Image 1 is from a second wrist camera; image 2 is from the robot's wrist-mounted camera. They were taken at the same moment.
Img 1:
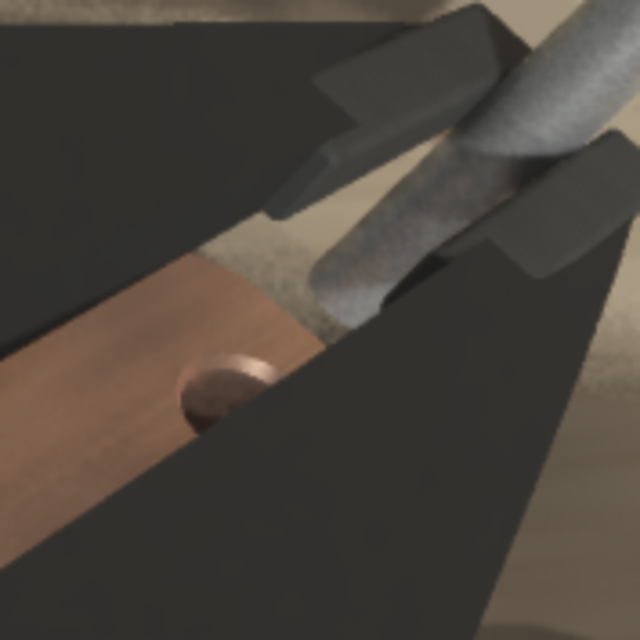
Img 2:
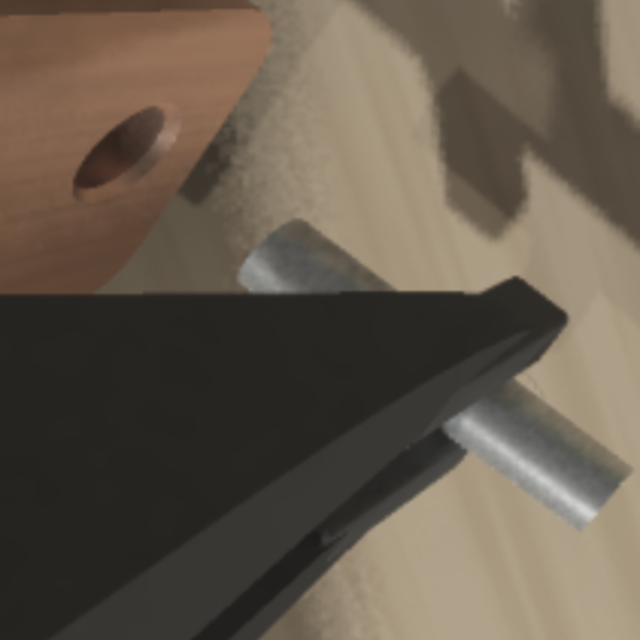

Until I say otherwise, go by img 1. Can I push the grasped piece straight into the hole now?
No. Move the grasped piece 0.9 mm toward the camera. Then push it straight in.
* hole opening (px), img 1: (248, 408)
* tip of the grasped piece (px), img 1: (355, 295)
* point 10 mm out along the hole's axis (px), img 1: (309, 346)
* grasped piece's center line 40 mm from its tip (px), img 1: (627, 32)
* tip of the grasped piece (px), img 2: (271, 250)
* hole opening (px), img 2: (128, 153)
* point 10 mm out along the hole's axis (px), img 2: (208, 213)
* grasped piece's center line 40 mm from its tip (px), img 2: (567, 470)
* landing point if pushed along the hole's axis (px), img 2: (136, 149)
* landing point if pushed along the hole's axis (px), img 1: (250, 401)
